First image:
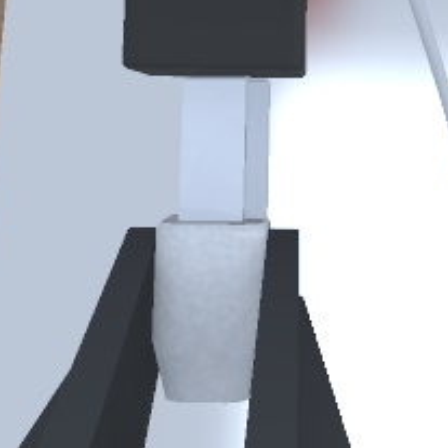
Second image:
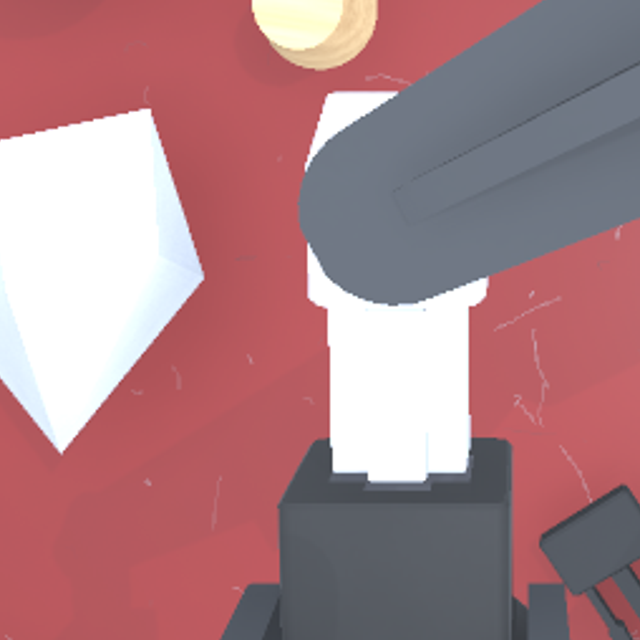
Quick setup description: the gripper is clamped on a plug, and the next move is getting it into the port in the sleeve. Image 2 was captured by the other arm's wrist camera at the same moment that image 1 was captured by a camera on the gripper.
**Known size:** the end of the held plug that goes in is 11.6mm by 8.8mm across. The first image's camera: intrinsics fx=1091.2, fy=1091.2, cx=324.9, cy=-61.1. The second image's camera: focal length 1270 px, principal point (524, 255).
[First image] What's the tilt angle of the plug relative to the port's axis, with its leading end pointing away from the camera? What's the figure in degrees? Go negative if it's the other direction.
0
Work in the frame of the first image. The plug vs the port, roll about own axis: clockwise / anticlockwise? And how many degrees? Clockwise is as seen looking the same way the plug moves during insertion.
0 deg
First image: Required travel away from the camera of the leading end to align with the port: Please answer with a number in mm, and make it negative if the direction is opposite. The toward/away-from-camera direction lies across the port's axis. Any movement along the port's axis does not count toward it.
0.0
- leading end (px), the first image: (219, 78)
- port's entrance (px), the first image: (220, 73)
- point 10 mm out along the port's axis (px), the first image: (217, 165)
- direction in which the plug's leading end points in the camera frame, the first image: [0.01, -0.99, 0.17]
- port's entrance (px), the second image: (403, 468)
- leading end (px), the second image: (403, 461)
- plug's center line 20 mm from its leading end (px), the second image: (399, 239)
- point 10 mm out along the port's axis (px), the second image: (401, 359)
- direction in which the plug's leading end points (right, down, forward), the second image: [0.00, 0.99, 0.16]
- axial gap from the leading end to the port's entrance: 0.6 mm
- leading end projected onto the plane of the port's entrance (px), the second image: (403, 468)
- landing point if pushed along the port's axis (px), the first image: (220, 73)
